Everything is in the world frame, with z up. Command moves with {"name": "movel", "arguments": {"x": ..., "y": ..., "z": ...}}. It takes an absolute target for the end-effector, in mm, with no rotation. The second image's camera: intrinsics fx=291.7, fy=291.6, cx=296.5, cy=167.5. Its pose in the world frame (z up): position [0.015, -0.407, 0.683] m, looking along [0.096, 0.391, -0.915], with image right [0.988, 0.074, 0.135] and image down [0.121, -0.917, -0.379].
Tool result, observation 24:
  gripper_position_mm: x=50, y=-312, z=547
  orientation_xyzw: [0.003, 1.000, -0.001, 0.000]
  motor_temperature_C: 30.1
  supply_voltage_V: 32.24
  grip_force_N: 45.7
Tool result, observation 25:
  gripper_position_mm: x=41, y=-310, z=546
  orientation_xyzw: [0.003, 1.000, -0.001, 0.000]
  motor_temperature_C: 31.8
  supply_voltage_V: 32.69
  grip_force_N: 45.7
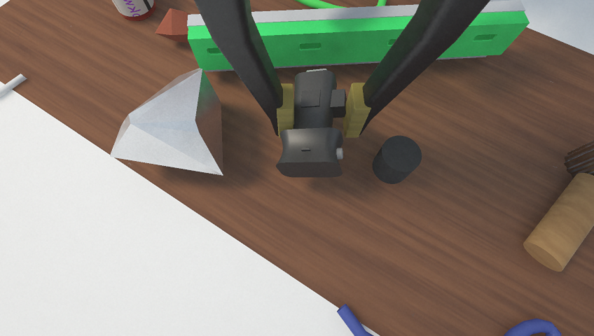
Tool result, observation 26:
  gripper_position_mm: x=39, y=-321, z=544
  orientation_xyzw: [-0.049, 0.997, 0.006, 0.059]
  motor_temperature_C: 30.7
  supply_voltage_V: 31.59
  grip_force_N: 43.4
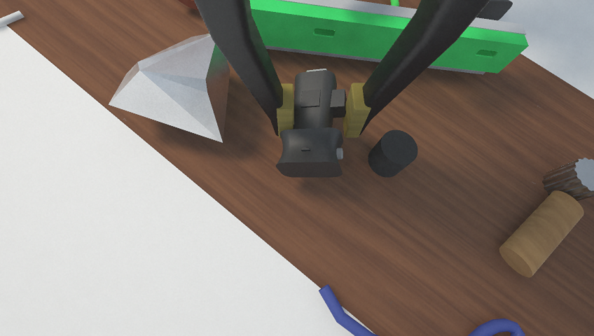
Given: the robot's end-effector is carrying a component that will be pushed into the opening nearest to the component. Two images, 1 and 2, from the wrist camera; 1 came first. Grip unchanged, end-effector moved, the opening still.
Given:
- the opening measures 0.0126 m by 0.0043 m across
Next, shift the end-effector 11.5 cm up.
{"name": "movel", "arguments": {"x": 39, "y": -321, "z": 659}}

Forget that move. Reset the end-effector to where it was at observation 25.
{"name": "movel", "arguments": {"x": 41, "y": -310, "z": 546}}

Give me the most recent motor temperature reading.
30.7 C
